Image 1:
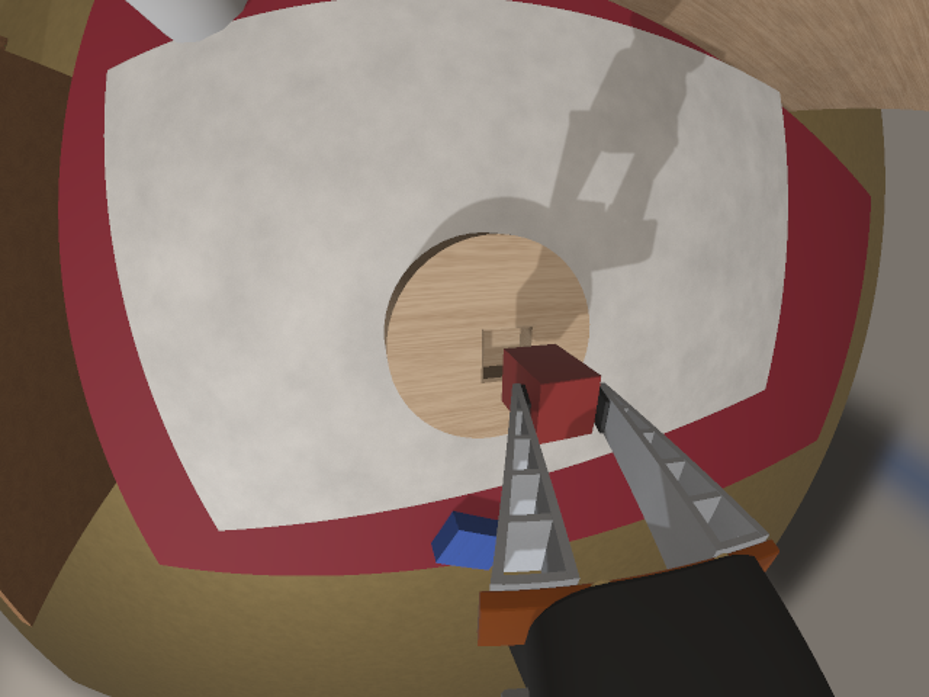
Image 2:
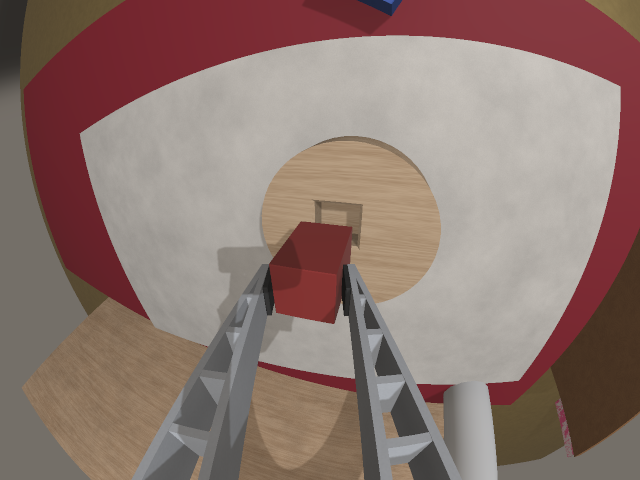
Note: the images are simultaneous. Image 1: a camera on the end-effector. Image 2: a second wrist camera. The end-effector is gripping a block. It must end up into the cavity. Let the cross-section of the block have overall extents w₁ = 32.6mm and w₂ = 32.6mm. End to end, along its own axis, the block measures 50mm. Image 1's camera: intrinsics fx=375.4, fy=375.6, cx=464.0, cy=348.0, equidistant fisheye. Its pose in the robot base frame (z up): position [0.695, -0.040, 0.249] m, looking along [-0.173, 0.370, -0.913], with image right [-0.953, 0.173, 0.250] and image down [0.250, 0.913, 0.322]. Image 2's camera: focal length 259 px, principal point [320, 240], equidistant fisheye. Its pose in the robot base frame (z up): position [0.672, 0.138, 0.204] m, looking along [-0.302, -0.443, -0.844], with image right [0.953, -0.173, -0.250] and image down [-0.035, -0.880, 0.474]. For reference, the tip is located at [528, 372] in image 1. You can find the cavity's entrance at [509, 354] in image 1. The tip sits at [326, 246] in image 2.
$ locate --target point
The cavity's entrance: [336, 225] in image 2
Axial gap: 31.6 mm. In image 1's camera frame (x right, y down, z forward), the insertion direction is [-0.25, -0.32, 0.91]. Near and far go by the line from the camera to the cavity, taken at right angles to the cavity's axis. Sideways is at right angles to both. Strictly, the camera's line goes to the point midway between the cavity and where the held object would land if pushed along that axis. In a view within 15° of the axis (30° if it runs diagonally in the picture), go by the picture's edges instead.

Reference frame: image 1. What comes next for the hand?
It's lined up and straight, so slide it straight in.
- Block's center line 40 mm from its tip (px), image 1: [560, 402]
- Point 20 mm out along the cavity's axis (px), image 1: [520, 365]
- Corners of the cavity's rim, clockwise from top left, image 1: [485, 331], [533, 327], [530, 374], [484, 380]
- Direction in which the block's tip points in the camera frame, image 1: [-0.25, -0.32, 0.91]
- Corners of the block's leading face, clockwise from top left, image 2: [301, 221], [351, 227], [349, 269], [303, 263]
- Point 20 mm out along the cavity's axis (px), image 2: [330, 237]
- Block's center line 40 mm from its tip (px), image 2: [308, 284]
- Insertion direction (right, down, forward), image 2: [0.25, -0.47, 0.84]
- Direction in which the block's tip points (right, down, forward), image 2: [0.25, -0.47, 0.84]
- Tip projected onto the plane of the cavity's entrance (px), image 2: [335, 225]
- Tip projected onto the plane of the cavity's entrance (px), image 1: [509, 354]

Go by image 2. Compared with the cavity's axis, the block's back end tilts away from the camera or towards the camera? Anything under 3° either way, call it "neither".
neither
